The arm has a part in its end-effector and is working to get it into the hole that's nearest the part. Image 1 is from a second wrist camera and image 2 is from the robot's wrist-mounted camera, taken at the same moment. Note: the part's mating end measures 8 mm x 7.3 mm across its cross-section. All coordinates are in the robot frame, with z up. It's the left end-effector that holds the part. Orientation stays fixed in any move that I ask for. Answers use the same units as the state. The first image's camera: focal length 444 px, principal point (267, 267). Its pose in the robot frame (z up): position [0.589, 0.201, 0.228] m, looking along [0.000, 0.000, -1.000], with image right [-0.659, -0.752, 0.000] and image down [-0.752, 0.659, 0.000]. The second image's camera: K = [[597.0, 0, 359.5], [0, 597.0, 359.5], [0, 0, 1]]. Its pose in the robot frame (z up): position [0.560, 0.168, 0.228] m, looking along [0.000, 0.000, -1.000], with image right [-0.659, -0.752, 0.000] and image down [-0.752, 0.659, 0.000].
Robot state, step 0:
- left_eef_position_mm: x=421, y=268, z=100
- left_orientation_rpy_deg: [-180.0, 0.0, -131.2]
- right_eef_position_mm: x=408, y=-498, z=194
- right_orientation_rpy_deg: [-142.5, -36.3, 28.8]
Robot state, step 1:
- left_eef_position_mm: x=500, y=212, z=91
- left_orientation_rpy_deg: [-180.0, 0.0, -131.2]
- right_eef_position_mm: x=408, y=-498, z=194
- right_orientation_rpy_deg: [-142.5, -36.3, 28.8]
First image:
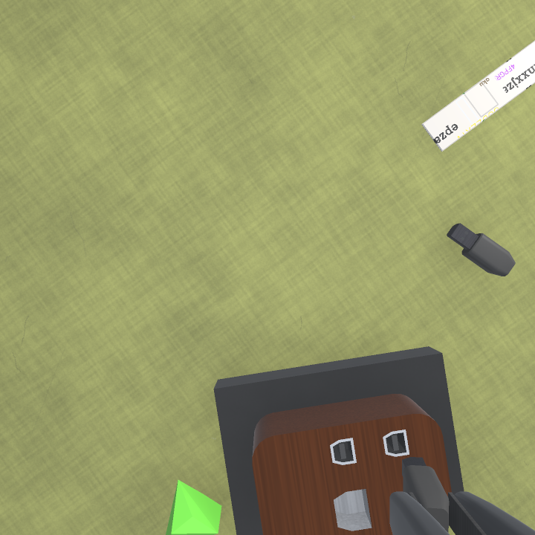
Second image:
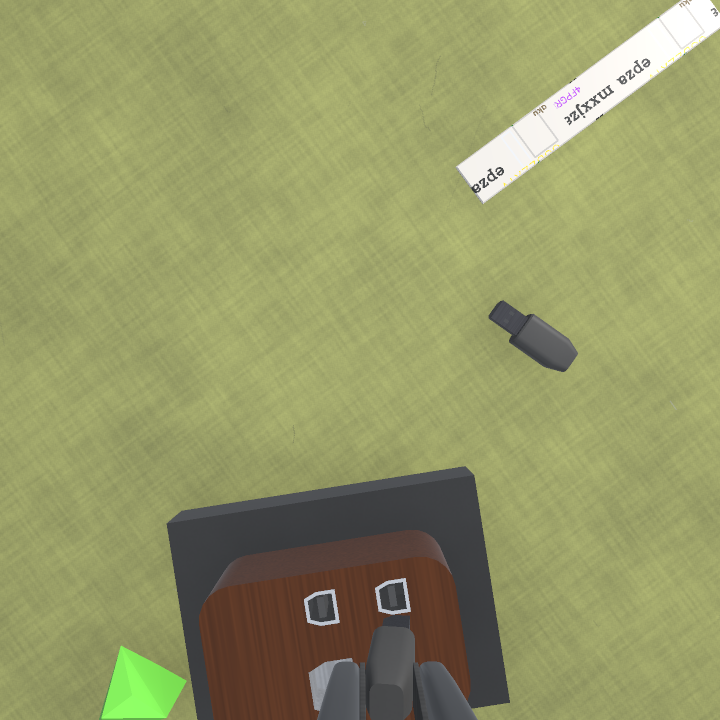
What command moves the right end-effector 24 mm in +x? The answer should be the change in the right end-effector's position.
x=24, y=0, z=0
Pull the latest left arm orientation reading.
[-180.0, 0.0, -131.2]
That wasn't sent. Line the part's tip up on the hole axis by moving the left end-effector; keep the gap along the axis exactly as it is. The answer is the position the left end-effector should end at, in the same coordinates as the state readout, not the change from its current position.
x=501, y=212, z=91
